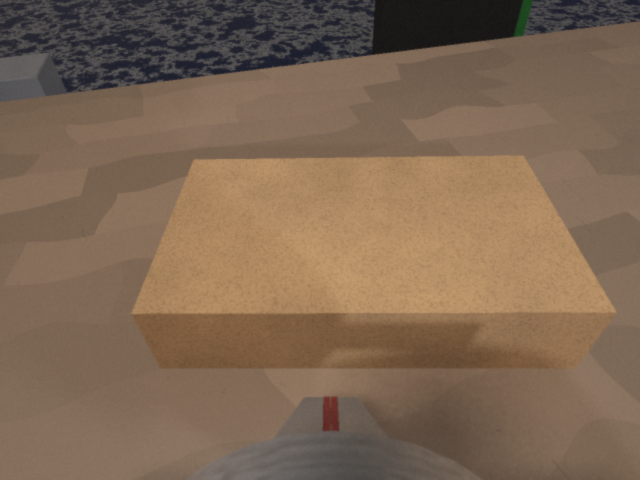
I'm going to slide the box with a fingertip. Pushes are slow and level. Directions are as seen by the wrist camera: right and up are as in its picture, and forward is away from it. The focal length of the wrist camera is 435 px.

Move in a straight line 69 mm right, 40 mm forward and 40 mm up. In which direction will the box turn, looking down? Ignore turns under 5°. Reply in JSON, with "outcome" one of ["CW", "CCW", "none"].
{"outcome": "CCW"}

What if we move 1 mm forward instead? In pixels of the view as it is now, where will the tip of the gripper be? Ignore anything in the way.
(330, 405)

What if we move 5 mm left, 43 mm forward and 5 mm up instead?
(314, 348)

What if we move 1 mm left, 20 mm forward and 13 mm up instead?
(325, 340)

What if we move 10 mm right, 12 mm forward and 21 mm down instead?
(362, 459)

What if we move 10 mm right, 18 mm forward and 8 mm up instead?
(361, 357)

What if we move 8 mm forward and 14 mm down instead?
(329, 445)

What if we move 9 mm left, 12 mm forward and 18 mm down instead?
(299, 451)
